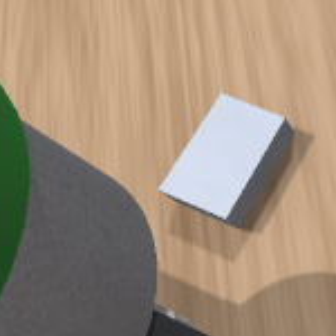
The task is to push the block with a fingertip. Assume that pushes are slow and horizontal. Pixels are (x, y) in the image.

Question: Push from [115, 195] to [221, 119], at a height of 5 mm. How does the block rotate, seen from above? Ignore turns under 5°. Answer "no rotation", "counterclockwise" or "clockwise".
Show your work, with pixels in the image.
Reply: In the image, it goes mostly right.
The center of mass is at [230, 159].
The push's line passes above the center of mass.
Pushing right, above the center of mass, turns it clockwise.
Answer: clockwise
